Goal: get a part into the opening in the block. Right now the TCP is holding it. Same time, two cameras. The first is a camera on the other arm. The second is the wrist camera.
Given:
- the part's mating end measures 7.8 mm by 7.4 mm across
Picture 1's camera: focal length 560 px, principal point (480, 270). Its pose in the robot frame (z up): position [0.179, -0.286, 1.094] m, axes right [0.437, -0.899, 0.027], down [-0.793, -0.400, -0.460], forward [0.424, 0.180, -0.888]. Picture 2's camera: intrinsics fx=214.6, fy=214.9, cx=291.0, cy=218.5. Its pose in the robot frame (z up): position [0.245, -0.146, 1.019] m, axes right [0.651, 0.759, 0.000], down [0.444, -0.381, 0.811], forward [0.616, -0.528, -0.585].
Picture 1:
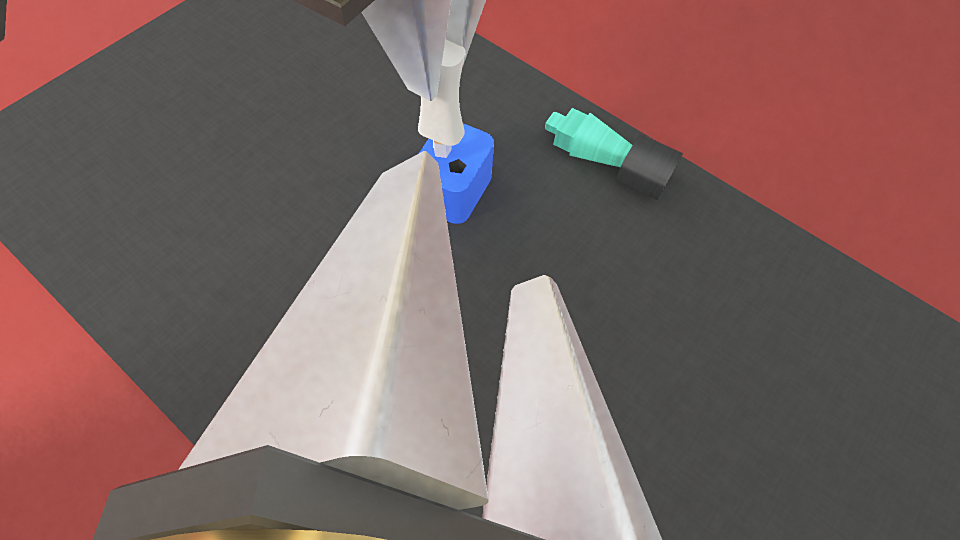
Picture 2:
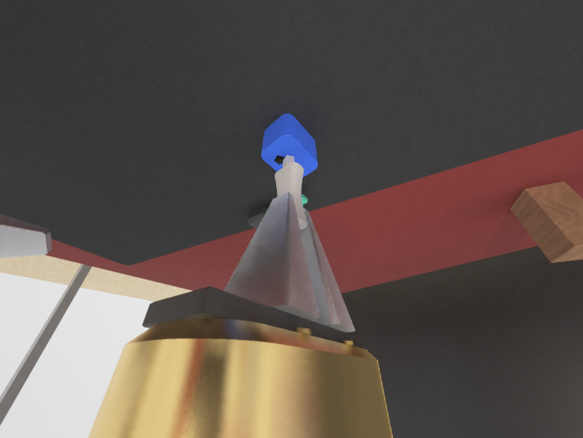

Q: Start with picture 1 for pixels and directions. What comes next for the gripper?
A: Shift the part 6.3 mm right and 4.5 mm closer to the camera. Then push it straight in.
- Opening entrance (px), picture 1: (457, 166)
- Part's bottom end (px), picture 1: (442, 151)
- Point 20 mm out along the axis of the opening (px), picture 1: (456, 135)
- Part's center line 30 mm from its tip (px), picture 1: (439, 100)
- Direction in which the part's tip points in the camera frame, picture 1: [-0.03, 0.47, 0.88]
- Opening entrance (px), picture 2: (280, 160)
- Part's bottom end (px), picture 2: (289, 159)
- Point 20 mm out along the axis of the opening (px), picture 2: (279, 180)
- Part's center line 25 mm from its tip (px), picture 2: (289, 187)
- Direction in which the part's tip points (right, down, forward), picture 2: [0.00, -0.82, 0.58]
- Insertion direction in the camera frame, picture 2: [0.00, -0.81, 0.59]
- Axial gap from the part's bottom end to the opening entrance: 4.8 mm
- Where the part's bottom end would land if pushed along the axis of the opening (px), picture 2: (289, 154)
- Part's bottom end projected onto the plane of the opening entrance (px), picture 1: (442, 158)

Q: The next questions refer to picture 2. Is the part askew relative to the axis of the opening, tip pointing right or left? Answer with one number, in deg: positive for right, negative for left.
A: -0.3
